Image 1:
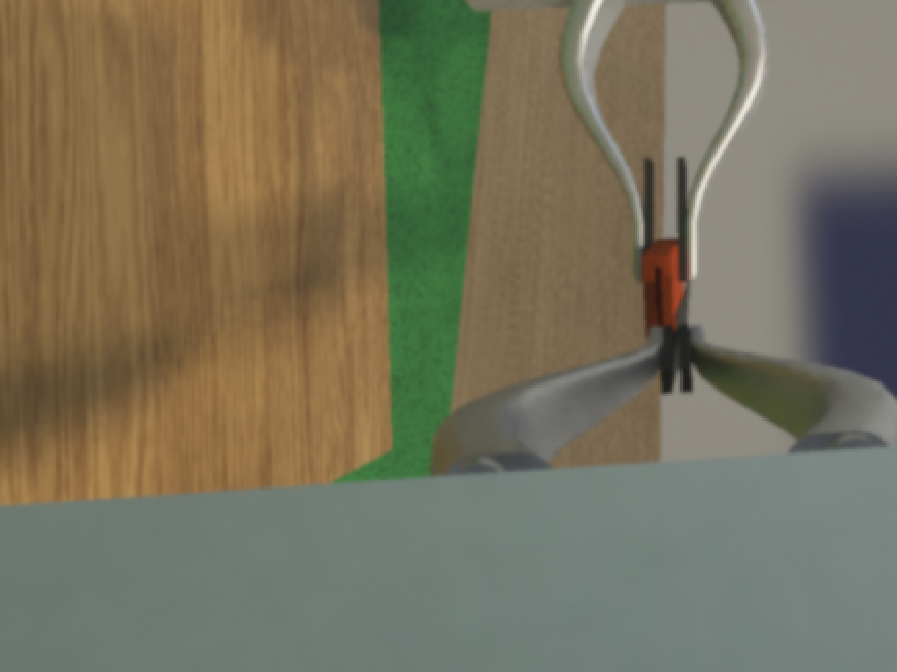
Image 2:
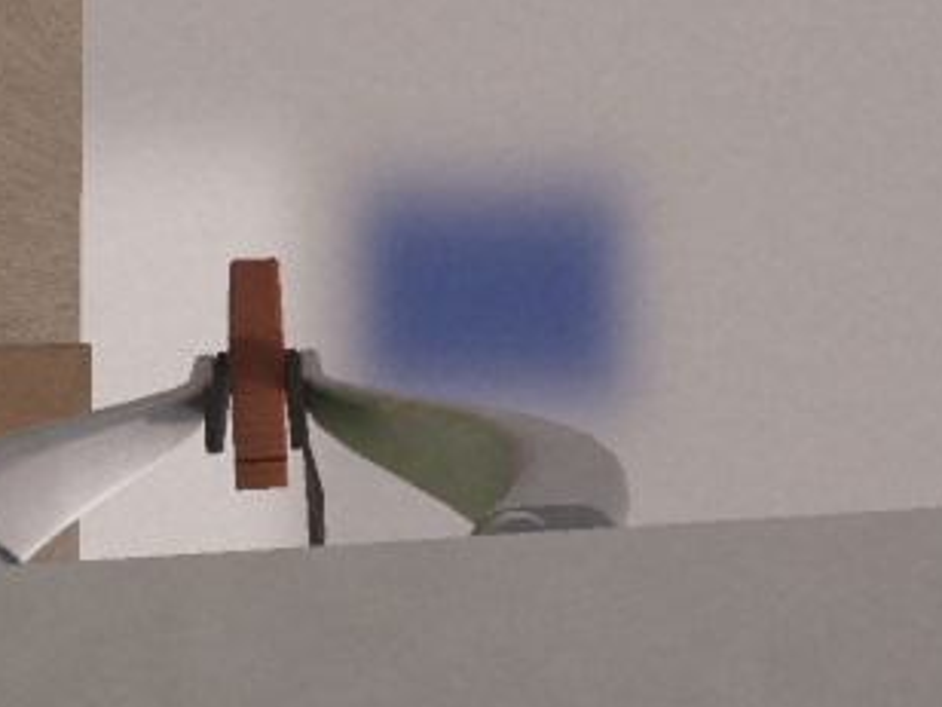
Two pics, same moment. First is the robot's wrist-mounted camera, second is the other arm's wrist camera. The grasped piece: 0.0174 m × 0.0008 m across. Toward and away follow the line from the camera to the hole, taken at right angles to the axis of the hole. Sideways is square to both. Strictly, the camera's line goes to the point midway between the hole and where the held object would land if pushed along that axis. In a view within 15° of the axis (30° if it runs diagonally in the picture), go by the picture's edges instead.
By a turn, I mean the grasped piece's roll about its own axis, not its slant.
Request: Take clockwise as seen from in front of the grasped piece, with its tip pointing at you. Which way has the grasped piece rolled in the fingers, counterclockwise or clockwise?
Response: Counterclockwise
